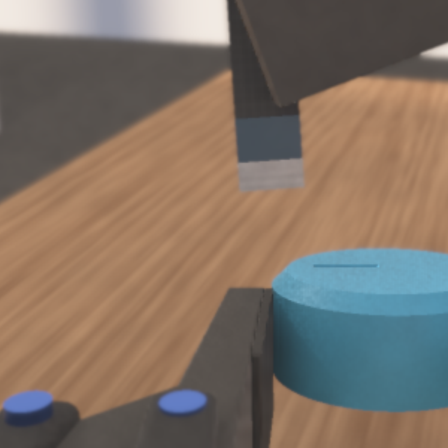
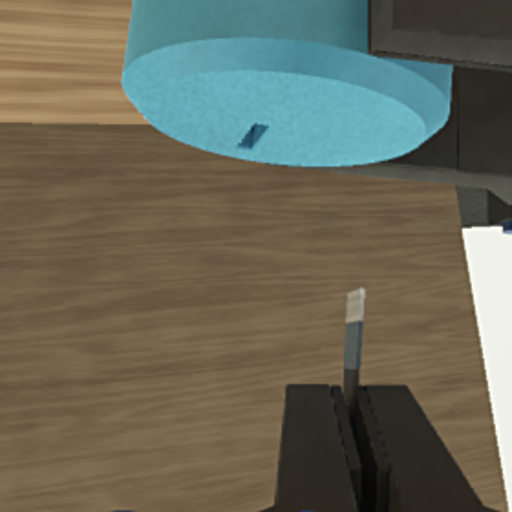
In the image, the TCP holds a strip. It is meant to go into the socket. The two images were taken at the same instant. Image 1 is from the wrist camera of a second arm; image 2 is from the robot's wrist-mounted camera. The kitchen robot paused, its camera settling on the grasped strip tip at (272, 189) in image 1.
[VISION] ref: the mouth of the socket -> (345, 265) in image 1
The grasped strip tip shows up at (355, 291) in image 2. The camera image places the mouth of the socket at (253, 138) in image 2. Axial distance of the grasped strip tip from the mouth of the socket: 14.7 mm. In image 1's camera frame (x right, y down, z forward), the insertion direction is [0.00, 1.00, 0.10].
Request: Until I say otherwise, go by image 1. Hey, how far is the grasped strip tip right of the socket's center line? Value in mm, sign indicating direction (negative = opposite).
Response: -11.0

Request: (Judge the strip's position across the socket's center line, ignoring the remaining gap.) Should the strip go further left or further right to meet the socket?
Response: right

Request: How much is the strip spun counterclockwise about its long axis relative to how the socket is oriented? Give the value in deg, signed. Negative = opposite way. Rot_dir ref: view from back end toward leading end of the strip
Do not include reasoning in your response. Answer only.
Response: +7

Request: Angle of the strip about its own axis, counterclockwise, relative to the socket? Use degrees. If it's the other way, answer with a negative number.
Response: +7
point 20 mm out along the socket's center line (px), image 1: (346, 142)
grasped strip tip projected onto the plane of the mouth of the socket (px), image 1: (272, 293)

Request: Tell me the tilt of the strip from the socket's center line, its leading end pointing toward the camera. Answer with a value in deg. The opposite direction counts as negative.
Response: -3

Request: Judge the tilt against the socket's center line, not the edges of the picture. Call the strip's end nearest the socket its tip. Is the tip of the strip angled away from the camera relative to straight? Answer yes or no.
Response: yes

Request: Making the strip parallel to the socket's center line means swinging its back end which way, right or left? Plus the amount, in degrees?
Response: right, 3°

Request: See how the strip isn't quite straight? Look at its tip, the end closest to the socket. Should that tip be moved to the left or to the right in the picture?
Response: Left

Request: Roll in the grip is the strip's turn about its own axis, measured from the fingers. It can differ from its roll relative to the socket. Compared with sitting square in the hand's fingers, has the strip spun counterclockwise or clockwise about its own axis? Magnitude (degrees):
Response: clockwise, 5°
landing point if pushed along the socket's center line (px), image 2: (364, 181)
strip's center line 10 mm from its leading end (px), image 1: (267, 116)
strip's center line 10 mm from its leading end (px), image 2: (351, 369)
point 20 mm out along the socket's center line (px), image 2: (235, 305)

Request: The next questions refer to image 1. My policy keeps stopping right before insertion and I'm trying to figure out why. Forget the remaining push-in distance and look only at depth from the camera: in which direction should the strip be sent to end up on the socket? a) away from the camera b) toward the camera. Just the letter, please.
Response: a

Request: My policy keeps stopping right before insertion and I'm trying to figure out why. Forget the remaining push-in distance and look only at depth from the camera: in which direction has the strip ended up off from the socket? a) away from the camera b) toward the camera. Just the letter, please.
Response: b

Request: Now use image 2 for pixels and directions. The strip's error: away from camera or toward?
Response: Away from the camera.

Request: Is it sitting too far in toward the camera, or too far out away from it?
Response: Too far out away from it
